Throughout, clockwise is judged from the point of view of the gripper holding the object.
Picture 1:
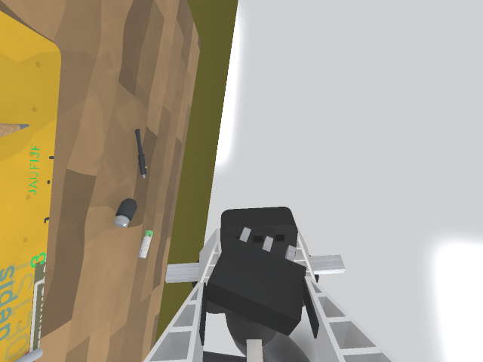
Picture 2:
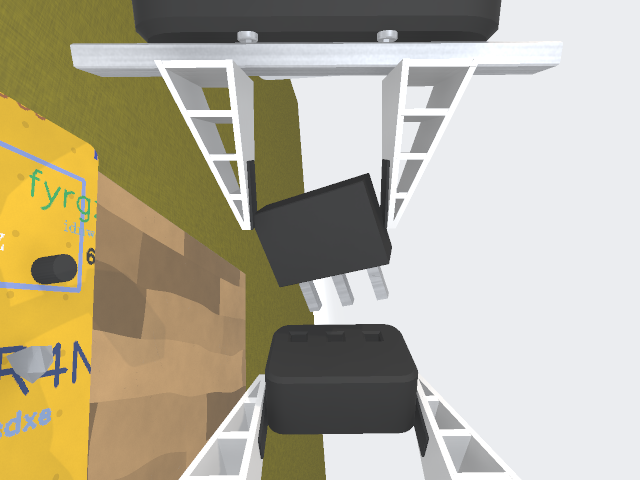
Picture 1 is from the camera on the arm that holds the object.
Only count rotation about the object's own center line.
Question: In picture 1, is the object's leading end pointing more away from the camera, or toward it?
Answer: Away

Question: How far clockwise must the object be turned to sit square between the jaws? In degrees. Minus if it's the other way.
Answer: -16.3
